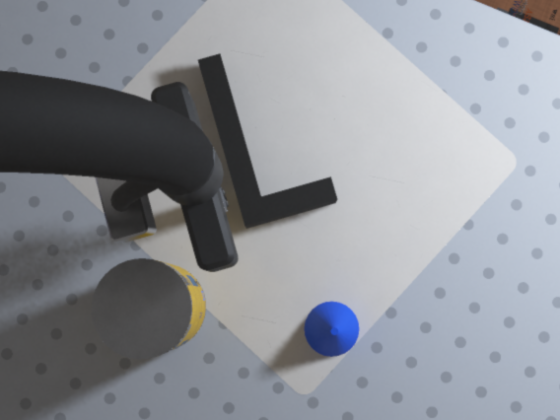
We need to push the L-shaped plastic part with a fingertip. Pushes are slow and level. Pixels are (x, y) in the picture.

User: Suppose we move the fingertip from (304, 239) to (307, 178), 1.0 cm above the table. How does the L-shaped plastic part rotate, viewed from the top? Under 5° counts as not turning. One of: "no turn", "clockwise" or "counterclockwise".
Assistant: counterclockwise
